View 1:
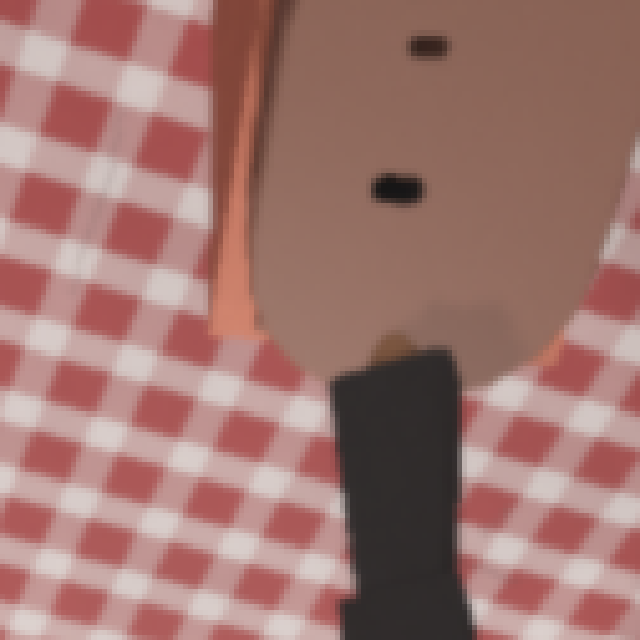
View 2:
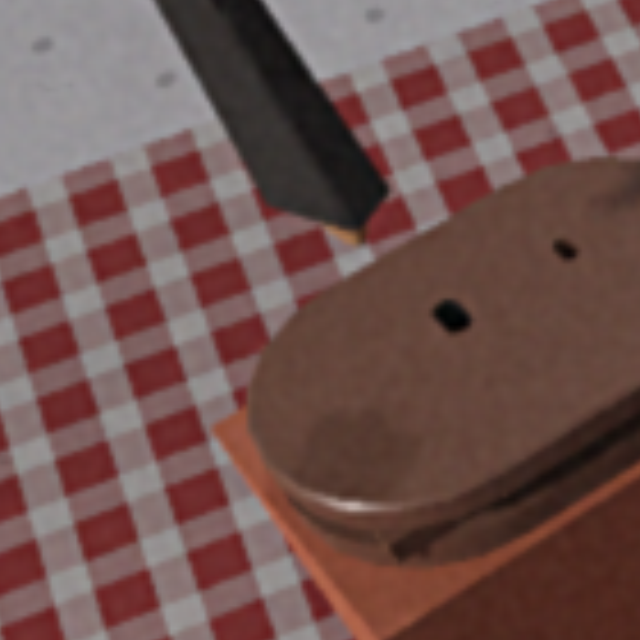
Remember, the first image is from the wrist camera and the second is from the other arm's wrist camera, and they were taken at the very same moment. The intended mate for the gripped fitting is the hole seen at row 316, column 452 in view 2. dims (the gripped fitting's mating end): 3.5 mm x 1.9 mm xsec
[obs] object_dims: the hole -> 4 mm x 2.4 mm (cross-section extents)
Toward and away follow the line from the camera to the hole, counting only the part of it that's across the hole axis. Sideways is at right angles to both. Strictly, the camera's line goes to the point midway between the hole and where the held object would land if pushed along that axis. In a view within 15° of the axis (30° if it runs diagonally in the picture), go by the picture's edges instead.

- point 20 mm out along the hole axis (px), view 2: (357, 133)
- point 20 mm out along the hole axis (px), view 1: (407, 371)
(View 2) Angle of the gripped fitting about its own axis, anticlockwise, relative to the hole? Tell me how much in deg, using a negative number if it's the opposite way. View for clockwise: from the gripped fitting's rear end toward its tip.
+26
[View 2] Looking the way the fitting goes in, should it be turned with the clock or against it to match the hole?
With it
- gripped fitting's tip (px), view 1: (392, 338)
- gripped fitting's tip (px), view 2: (355, 241)
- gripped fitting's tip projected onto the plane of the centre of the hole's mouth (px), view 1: (387, 236)
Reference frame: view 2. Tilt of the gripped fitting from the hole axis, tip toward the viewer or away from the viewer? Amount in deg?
away, 1°
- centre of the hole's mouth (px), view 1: (397, 189)
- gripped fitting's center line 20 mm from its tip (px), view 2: (234, 44)
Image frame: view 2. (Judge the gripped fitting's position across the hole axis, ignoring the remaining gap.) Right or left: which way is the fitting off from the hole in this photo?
It's off to the left.
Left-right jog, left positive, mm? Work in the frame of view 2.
-3.7 mm
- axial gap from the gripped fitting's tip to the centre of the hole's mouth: 11.5 mm
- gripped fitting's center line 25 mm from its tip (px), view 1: (406, 598)
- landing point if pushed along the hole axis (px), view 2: (410, 341)
